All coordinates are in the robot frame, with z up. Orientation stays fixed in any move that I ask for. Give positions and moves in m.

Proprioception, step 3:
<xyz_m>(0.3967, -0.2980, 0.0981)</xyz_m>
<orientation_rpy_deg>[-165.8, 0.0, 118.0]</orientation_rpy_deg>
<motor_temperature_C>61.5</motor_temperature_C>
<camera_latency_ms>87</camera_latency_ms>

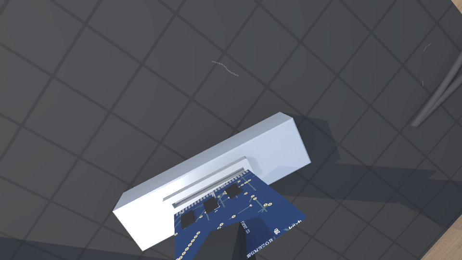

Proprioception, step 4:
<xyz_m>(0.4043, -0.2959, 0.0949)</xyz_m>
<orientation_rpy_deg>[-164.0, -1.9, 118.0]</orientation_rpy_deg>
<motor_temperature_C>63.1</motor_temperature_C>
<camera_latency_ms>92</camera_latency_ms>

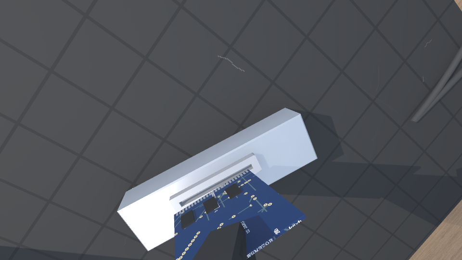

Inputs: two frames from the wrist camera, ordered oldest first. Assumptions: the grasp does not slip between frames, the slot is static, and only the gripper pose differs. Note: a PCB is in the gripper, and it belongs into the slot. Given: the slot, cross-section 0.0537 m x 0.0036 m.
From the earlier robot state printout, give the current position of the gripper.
(0.4043, -0.2959, 0.0949)
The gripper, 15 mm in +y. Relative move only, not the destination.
(0.0000, 0.0150, 0.0000)
